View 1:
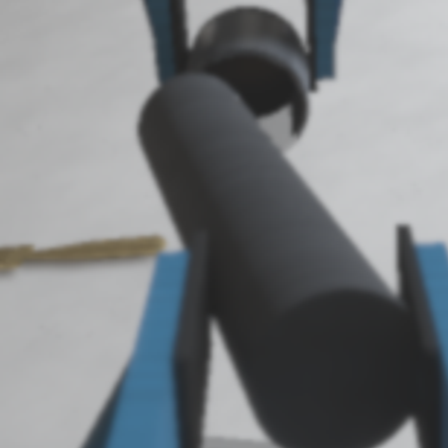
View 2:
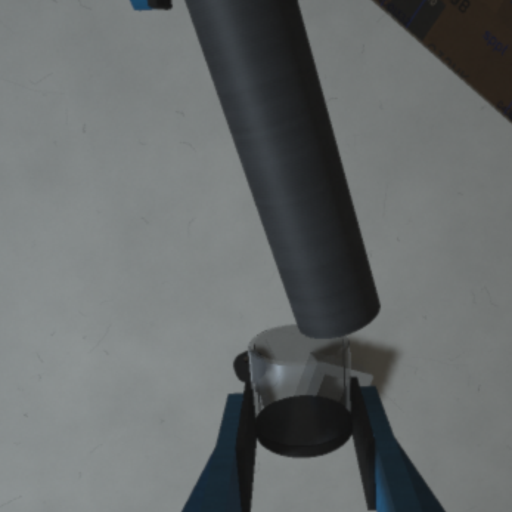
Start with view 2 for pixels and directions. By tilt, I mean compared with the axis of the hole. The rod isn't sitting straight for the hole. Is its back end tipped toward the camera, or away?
Toward
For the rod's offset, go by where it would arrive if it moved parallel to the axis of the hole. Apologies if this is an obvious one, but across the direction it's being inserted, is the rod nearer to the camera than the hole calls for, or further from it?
further
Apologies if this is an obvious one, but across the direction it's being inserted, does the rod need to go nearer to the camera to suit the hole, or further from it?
nearer
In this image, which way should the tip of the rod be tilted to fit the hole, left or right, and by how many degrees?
Left, 13 degrees
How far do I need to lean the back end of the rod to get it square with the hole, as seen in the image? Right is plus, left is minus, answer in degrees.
13°
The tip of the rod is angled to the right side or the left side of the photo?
It is angled to the right side.
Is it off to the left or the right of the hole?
right
